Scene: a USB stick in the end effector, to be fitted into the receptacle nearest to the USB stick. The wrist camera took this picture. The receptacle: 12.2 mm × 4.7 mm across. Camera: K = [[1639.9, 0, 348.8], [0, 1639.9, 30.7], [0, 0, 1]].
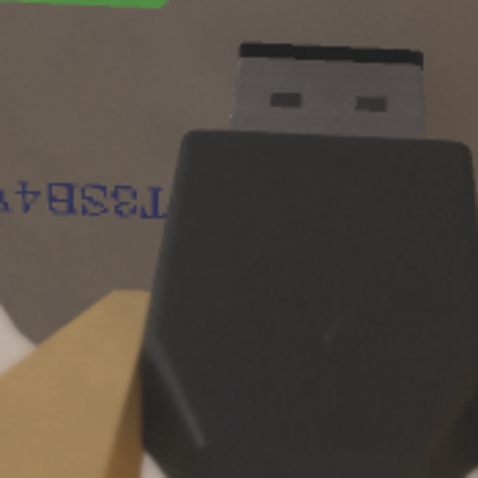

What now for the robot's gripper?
It's lined up and straight, so guide it straight in.
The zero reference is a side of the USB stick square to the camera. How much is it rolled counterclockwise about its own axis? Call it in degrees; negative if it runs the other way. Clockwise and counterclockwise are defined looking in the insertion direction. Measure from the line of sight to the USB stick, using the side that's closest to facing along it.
0.0
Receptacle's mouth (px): (330,77)
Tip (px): (329,89)
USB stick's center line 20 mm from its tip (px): (321,265)
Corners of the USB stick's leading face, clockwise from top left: (238,54), (422,63), (418,123), (237,114)
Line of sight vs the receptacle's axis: 28.5°
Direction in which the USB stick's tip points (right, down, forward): [0.01, -0.45, 0.89]
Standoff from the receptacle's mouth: 1 mm
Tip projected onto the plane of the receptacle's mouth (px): (329,78)
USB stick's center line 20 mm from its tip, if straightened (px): (321,265)
